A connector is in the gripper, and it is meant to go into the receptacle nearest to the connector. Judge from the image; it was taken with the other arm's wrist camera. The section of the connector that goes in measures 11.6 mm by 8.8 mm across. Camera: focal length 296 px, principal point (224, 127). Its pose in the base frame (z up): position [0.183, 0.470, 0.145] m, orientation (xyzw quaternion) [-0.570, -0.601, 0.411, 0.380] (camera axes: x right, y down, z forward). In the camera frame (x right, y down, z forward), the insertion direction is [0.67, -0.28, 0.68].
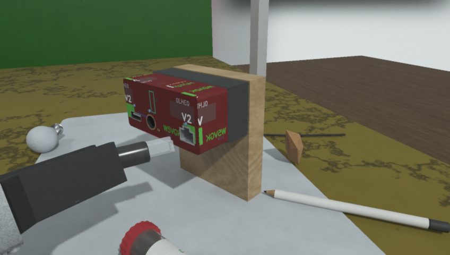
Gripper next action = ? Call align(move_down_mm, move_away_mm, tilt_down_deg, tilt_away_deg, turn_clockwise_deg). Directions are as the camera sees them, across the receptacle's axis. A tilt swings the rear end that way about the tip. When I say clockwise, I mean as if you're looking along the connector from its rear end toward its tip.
align(-1.6, -1.0, 8, -18, 21)
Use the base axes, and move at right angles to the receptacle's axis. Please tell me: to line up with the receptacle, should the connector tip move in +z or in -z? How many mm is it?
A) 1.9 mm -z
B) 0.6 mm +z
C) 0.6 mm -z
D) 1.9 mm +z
D
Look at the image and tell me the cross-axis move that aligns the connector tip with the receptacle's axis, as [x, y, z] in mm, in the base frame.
[0.0, 0.0, 1.9]
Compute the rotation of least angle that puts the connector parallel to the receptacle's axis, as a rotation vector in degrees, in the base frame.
[-1, -1, 19]
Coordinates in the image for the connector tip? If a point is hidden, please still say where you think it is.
(171, 145)
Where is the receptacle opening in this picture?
(186, 136)
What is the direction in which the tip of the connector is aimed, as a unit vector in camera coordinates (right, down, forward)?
[0.88, -0.21, 0.43]
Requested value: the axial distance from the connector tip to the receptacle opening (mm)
12.5 mm
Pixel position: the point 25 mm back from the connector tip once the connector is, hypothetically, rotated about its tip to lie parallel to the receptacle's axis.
(135, 160)
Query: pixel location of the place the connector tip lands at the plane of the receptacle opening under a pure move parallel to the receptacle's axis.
(186, 139)
